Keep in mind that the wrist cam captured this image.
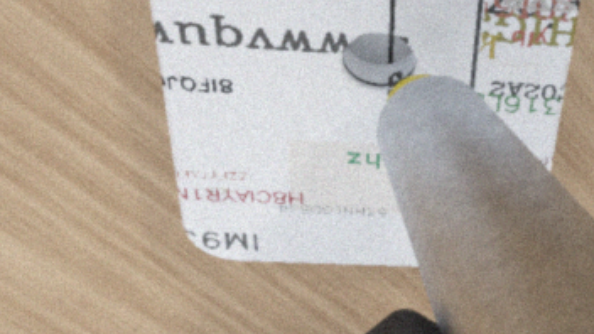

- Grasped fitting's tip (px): (419, 105)
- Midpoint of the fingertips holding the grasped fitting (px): (591, 277)
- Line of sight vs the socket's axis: 40 degrees
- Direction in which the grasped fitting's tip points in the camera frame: [-0.36, -0.53, 0.76]
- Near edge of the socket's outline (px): (379, 34)
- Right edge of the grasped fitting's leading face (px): (453, 103)
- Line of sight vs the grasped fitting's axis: 29 degrees
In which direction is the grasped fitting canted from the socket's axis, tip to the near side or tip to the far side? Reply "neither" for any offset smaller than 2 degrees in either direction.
Far side
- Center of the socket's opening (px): (379, 64)
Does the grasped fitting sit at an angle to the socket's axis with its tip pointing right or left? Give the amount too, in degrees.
Left, 14 degrees
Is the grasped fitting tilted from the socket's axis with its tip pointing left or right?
Left
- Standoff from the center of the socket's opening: 5.9 mm
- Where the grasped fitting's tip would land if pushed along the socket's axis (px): (419, 66)
